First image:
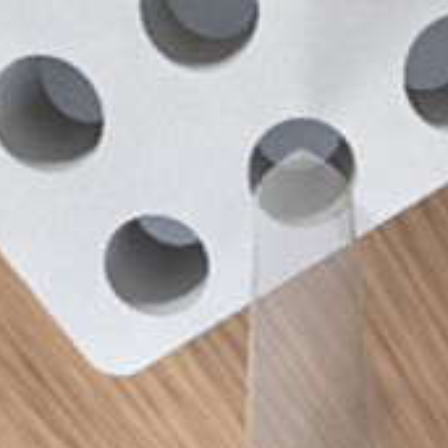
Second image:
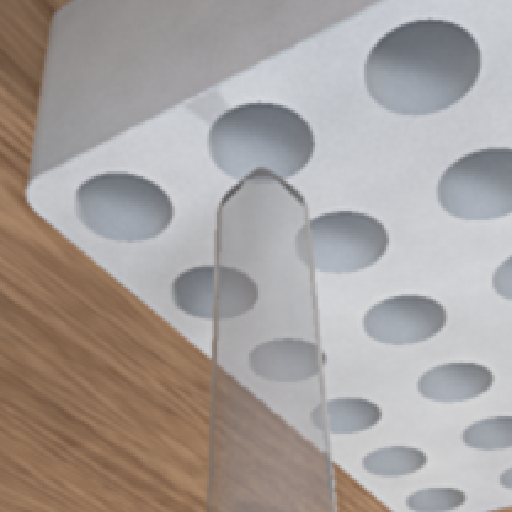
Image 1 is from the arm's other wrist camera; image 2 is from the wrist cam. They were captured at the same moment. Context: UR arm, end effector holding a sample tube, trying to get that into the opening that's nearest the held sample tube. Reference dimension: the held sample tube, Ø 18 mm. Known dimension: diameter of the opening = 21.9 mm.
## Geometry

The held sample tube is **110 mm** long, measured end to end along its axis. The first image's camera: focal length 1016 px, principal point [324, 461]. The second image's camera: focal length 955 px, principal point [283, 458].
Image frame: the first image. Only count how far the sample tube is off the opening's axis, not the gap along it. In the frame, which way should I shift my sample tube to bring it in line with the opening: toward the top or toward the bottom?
bottom
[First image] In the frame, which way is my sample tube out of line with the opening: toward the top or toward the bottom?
top
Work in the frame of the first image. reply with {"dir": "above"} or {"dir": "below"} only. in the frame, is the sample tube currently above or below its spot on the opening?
{"dir": "above"}
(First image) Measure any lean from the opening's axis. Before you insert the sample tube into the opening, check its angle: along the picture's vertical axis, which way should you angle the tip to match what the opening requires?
Down
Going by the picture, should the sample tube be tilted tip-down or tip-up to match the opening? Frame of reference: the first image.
tip-down
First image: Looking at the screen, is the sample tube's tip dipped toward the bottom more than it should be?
No
